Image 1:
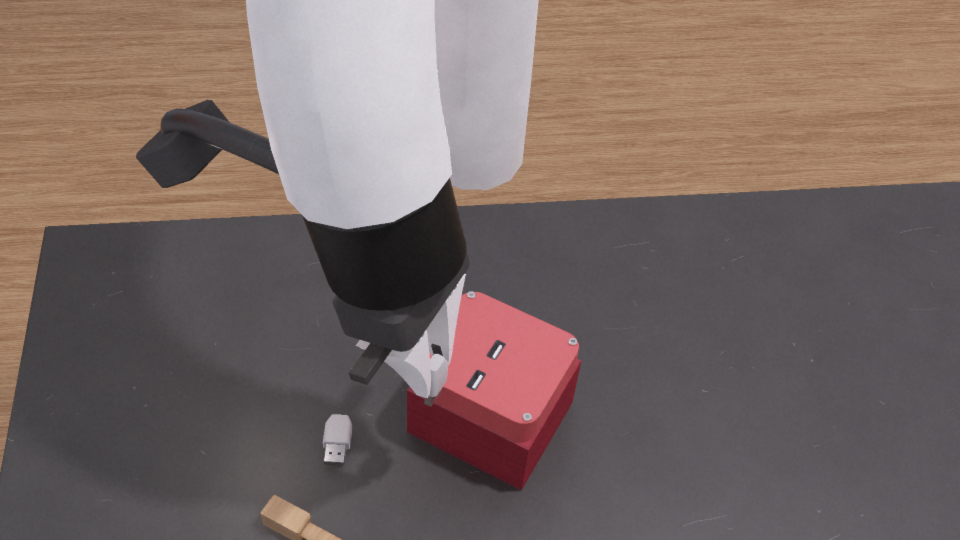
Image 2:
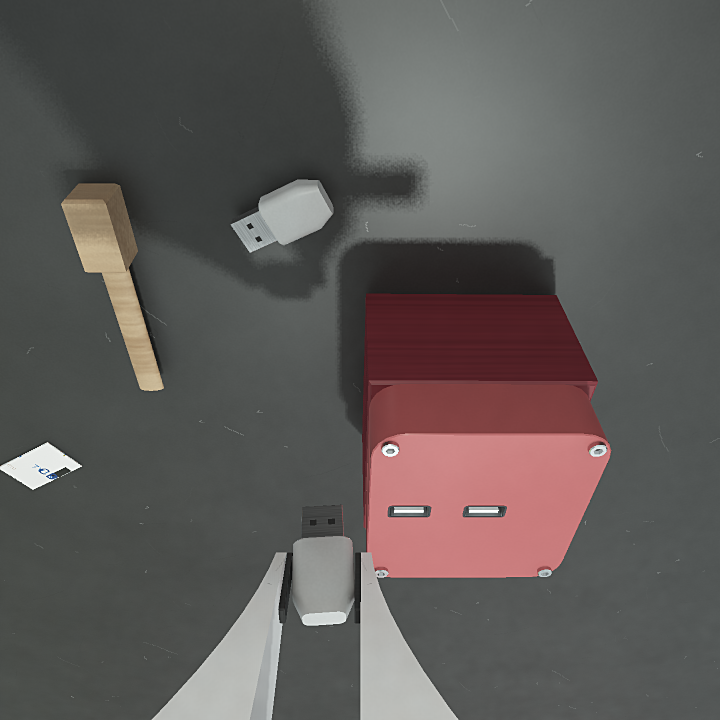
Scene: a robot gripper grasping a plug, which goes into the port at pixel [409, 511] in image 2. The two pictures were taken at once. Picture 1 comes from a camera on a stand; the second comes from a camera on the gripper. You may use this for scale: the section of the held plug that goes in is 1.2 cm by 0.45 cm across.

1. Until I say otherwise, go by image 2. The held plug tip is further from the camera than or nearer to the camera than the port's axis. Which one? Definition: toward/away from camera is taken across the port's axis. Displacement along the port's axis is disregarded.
nearer
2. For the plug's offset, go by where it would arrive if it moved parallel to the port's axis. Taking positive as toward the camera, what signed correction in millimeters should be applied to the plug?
-14.0 mm
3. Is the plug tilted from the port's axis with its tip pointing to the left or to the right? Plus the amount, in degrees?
left, 3 degrees
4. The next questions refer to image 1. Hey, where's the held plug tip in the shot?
(432, 397)
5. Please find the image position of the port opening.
(476, 380)
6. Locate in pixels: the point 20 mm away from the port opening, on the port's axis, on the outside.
(477, 360)
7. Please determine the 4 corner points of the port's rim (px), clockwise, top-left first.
(477, 370), (485, 374), (474, 390), (466, 386)
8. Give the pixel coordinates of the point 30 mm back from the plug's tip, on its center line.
(435, 365)
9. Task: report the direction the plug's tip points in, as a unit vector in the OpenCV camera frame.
[-0.08, 0.67, 0.74]
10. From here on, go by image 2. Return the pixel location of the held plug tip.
(322, 509)
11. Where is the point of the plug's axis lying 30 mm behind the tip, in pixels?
(324, 609)
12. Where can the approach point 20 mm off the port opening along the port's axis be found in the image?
(414, 569)
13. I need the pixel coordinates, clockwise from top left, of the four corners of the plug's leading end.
(301, 506), (342, 504), (342, 512), (302, 515)
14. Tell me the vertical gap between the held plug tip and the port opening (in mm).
8.2 mm
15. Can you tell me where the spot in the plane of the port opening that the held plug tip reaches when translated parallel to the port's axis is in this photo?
(323, 487)
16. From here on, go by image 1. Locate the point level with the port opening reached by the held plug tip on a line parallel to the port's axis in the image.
(432, 405)
